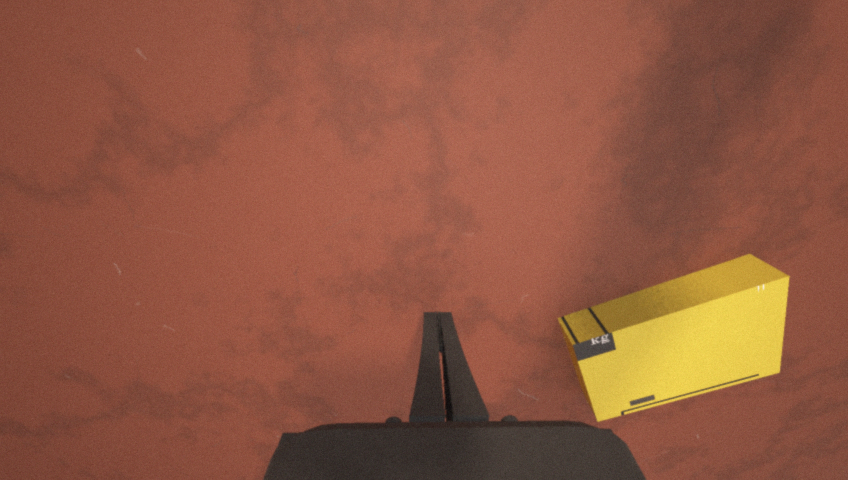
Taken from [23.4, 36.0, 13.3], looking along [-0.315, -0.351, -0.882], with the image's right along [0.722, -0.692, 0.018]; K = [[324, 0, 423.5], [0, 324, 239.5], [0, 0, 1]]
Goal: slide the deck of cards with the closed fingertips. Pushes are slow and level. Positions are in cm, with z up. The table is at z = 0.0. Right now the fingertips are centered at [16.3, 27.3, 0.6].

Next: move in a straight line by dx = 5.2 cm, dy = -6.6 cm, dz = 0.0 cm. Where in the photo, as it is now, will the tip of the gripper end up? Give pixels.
[593, 331]

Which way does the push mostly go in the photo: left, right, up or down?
right

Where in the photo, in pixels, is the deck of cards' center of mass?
[667, 345]

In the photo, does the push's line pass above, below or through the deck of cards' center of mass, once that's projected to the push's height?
Through it

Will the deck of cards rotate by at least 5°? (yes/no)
no

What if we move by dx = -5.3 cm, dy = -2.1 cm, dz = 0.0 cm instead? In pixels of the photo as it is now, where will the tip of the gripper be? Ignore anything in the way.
[394, 384]
